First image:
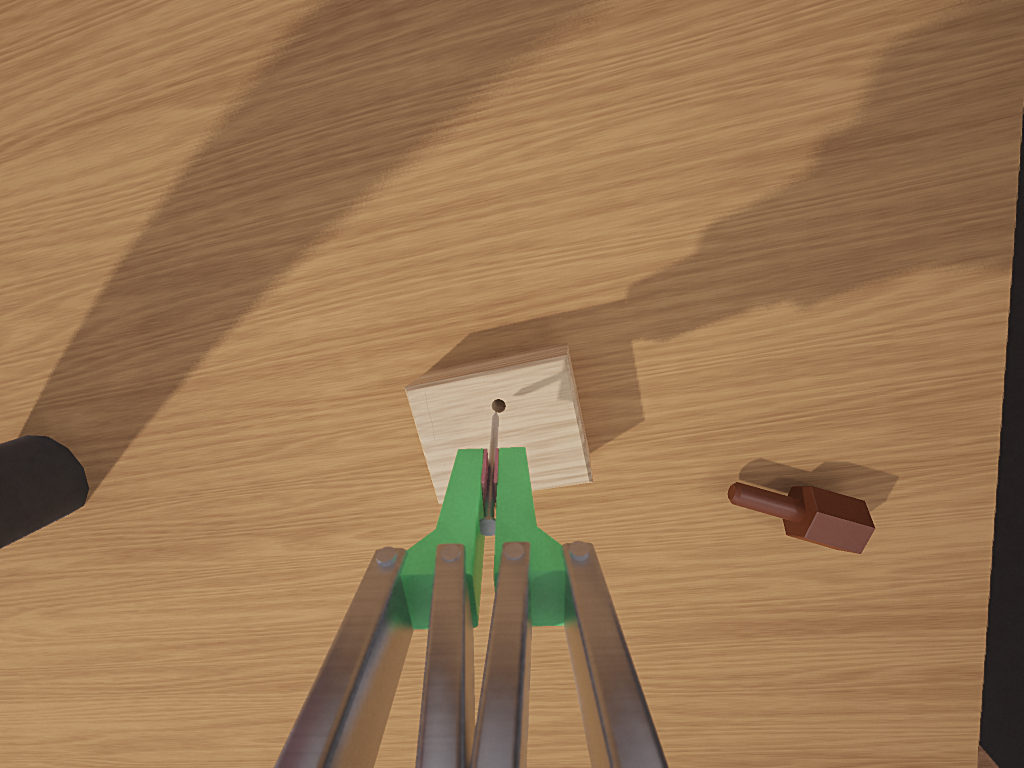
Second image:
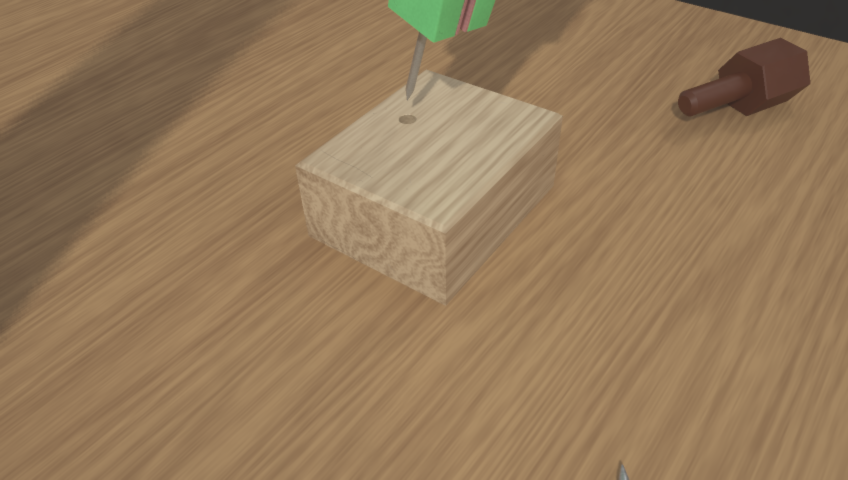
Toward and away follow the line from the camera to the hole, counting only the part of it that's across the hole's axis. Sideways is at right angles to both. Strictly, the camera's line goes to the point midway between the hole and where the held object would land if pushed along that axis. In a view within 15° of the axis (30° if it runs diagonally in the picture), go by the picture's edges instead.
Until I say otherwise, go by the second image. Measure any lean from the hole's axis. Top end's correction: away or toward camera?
away

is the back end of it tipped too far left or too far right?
right
